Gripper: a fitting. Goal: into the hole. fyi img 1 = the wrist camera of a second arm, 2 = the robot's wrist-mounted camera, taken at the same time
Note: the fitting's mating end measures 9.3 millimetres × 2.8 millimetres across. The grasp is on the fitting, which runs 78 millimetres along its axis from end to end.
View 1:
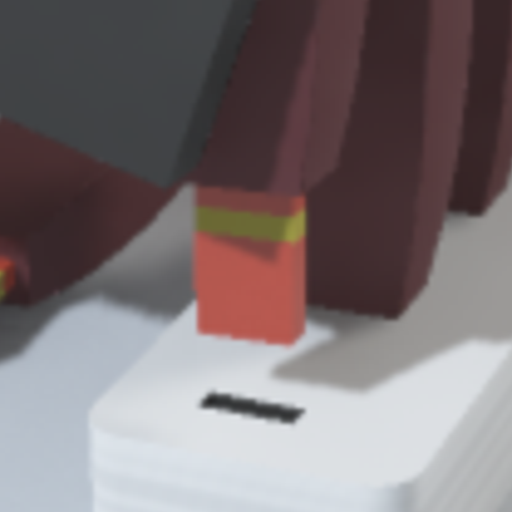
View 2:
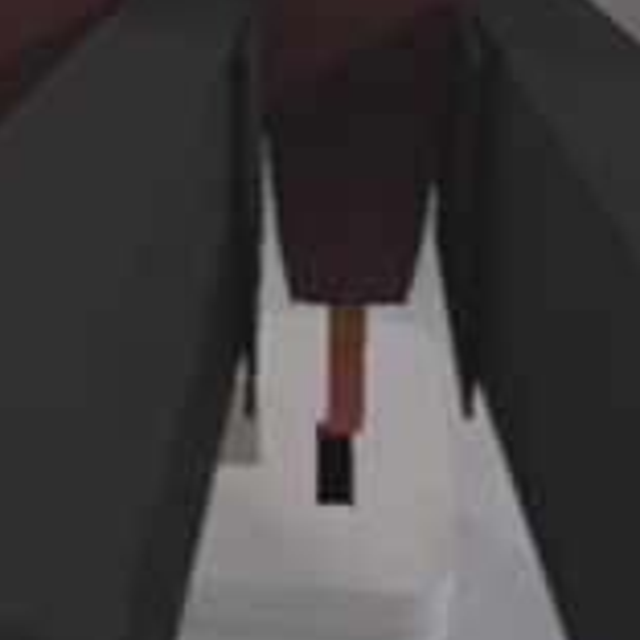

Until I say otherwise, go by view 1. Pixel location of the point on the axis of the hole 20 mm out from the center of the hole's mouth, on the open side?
(249, 207)

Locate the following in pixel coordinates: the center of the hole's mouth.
(251, 407)

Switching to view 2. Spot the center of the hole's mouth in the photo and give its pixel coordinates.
(335, 463)

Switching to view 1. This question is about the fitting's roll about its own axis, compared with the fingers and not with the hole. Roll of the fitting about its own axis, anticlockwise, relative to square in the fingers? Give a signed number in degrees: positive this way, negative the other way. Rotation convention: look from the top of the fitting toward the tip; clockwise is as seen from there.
0

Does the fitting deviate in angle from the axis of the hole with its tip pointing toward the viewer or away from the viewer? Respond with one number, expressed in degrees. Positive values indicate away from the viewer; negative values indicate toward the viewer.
-5

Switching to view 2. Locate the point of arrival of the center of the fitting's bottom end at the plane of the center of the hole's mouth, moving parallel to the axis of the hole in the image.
(335, 463)

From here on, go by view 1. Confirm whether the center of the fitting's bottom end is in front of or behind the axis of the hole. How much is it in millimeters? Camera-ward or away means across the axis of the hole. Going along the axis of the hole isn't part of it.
0.0 mm

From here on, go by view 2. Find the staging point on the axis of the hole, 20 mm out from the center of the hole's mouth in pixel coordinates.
(360, 270)

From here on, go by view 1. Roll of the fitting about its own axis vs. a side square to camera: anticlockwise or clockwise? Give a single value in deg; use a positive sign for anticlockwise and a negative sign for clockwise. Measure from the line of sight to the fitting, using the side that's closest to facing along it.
-23

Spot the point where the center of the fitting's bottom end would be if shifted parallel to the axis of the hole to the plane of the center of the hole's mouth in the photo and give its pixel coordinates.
(251, 407)

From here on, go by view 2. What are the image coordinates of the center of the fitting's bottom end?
(344, 393)

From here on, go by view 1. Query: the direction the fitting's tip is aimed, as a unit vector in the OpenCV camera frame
[0.06, 0.90, 0.43]

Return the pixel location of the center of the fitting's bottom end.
(250, 335)

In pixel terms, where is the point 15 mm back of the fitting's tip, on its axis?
(249, 175)

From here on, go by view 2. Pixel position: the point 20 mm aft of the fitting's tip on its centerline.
(348, 196)
